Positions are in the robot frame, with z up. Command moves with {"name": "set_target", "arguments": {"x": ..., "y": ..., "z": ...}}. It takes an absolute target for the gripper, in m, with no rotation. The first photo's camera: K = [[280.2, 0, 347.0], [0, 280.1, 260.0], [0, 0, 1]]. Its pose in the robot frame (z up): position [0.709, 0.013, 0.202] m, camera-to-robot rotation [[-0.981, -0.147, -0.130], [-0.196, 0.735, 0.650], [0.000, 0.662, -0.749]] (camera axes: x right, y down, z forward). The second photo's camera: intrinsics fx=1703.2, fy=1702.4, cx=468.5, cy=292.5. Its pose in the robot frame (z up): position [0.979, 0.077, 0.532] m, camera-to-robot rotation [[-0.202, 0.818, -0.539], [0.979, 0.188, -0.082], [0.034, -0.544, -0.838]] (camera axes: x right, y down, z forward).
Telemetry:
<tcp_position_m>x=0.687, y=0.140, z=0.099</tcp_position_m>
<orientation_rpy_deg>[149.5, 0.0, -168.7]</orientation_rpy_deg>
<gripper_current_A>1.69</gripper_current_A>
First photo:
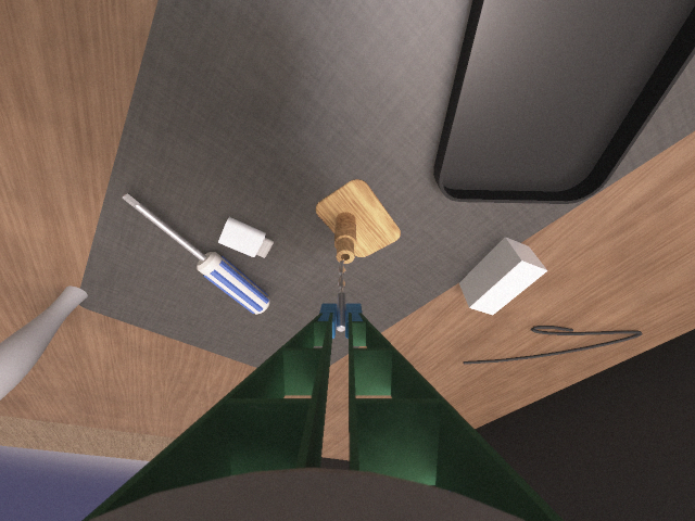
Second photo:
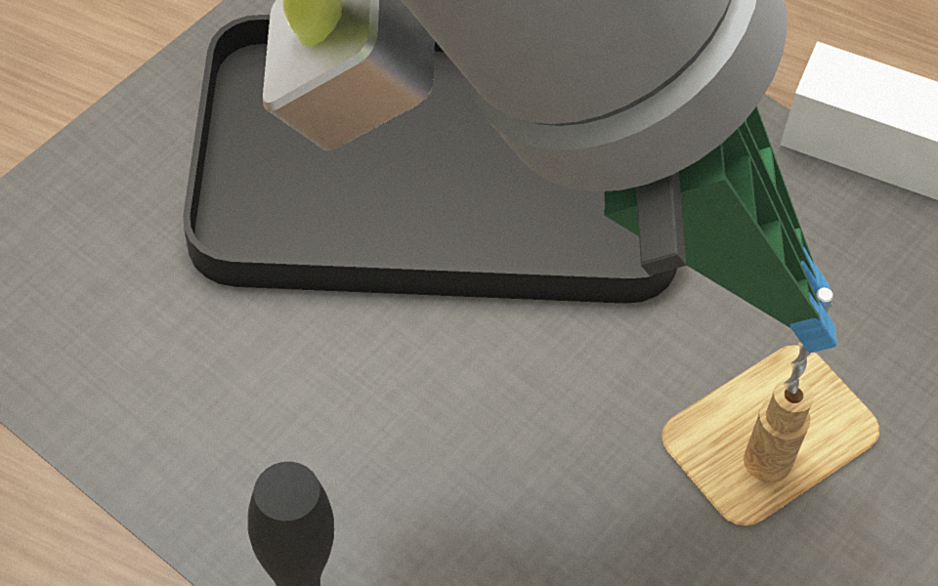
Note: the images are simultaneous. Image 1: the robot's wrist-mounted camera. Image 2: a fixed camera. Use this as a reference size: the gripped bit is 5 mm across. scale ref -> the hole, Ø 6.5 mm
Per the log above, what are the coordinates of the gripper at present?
x=0.687, y=0.140, z=0.099
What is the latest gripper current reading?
1.69 A
